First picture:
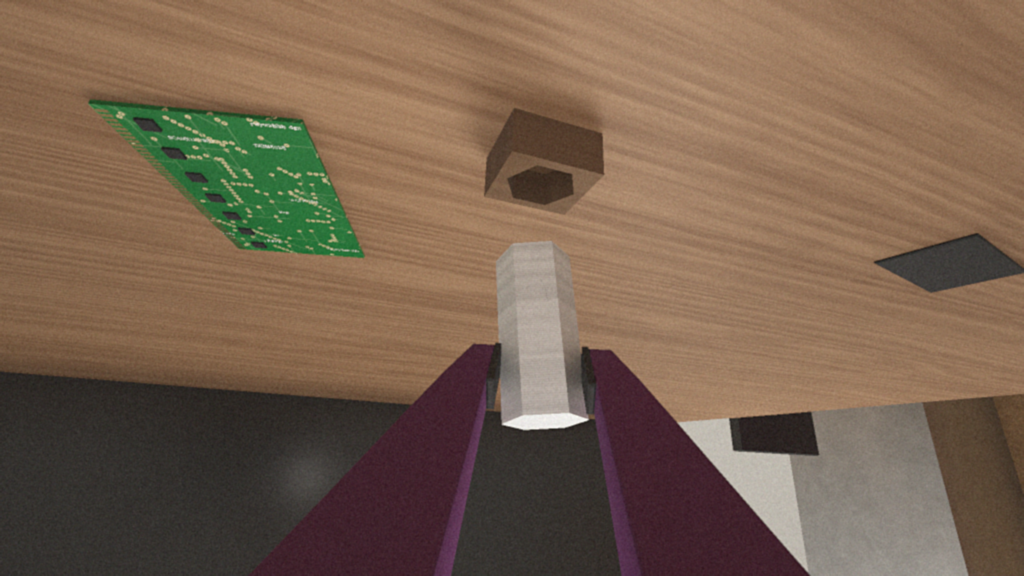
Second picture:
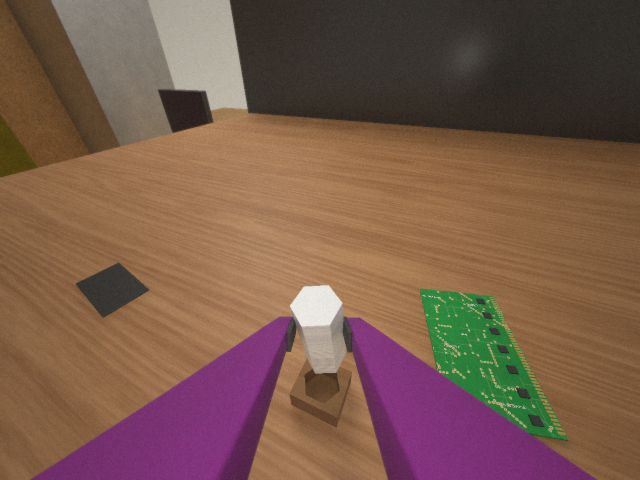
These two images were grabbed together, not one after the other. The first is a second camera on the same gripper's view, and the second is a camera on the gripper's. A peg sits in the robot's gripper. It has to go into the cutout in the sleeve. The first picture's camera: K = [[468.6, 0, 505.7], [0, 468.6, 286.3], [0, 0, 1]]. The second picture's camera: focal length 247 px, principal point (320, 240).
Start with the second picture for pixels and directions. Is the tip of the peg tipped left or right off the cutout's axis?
right
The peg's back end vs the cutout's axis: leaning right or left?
left
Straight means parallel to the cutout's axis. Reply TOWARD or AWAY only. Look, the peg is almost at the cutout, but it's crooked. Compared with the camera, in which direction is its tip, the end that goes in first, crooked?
AWAY
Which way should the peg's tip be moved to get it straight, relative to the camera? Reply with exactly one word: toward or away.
toward
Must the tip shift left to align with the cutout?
yes
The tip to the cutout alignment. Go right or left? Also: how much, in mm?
2 mm left
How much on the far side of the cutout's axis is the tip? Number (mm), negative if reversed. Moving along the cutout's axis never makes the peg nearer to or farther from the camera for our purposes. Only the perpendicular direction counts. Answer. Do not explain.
5
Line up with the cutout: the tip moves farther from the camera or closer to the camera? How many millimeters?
5 mm closer
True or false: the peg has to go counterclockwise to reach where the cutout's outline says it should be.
False.
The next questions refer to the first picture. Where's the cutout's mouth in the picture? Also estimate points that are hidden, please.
(541, 186)
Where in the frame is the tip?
(532, 258)
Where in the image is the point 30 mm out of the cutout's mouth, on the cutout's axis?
(539, 278)
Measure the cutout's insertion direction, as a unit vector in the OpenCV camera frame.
[0.04, -0.94, 0.35]
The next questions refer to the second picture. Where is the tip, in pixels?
(325, 354)
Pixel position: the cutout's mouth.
(321, 382)
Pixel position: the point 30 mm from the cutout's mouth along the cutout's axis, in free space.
(321, 354)
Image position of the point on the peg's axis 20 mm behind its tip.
(322, 336)
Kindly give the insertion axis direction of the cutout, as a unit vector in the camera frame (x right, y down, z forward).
[0.01, 0.81, 0.59]
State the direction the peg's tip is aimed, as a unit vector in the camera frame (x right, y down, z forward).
[0.10, 0.74, 0.66]
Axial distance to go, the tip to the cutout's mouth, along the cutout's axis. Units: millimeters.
22 mm
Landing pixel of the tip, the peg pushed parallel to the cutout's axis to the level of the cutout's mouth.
(325, 374)
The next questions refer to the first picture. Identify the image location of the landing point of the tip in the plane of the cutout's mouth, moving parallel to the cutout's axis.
(533, 194)
